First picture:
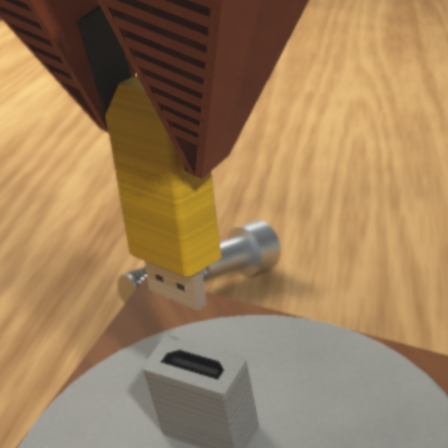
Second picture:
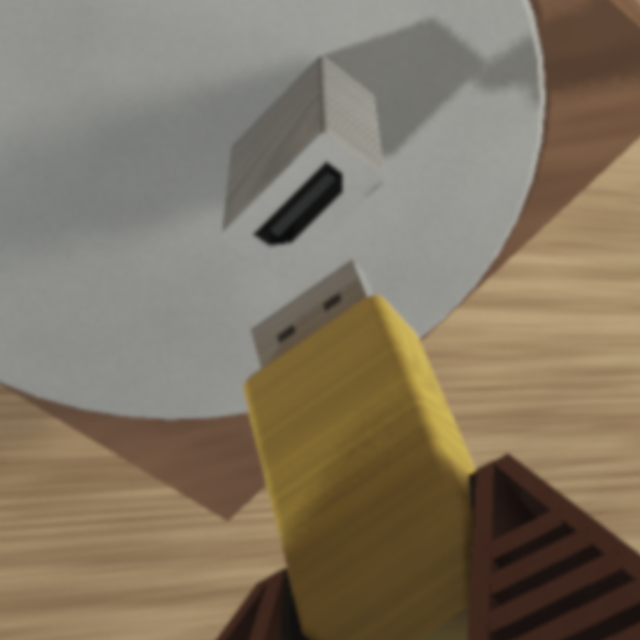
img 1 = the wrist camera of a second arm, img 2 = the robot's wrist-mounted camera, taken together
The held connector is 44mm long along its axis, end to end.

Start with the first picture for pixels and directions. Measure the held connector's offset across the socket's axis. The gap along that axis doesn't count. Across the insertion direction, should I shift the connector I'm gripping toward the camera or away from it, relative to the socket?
I should shift it toward the camera.
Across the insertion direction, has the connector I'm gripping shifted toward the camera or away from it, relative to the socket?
It has shifted away from the camera.
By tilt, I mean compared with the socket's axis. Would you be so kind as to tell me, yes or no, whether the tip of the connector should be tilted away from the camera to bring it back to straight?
Yes
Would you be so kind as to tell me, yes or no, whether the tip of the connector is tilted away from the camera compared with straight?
No
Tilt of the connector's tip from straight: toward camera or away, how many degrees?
Toward, 13°
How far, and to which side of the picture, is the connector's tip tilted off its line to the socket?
5° to the left
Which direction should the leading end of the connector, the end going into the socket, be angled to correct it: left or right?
right
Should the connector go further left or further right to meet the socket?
left
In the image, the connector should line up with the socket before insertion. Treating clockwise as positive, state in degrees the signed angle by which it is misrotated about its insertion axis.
+15°
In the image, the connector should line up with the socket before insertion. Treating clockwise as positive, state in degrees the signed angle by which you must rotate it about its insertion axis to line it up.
-15°
